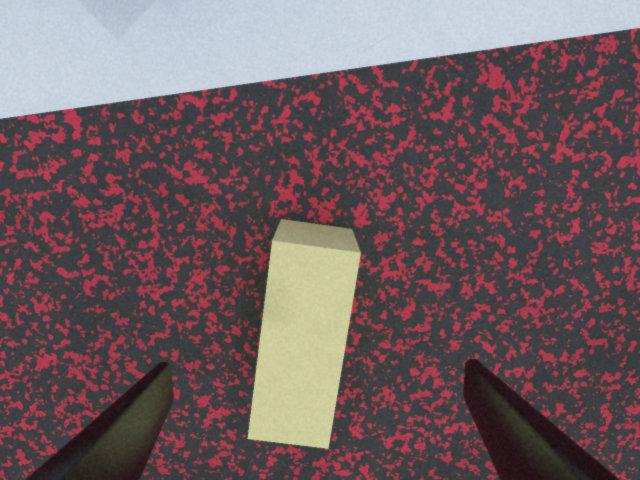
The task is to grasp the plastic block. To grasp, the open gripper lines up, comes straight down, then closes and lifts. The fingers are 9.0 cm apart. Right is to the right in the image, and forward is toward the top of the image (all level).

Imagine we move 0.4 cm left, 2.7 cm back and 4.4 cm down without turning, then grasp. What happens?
It's held firmly, and lifts cleanly.

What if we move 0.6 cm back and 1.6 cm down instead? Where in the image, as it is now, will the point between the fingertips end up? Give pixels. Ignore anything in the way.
(318, 371)

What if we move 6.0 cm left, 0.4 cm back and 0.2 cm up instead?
(122, 394)
